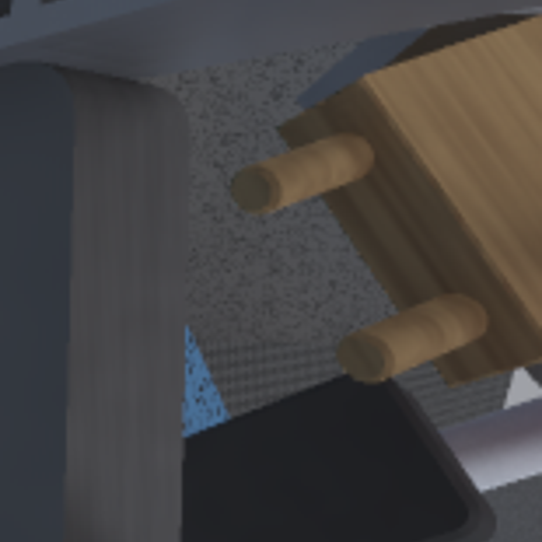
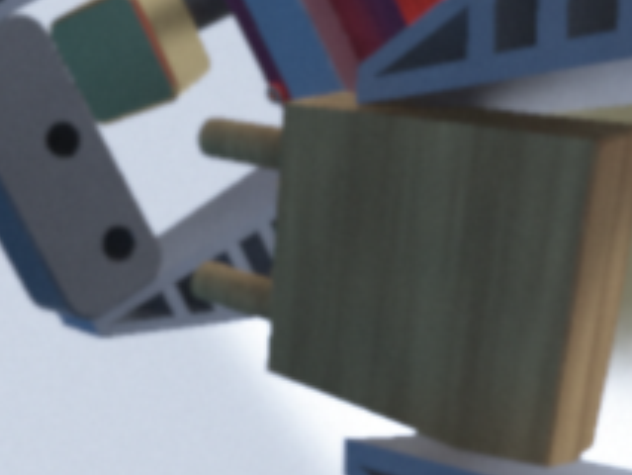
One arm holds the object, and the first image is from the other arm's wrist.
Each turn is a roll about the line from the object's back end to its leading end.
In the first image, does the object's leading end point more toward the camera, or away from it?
toward

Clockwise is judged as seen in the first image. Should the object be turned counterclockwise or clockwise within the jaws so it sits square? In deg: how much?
counterclockwise, 14.2°

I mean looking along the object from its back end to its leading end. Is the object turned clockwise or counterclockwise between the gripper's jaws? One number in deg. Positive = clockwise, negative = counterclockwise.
-14.2
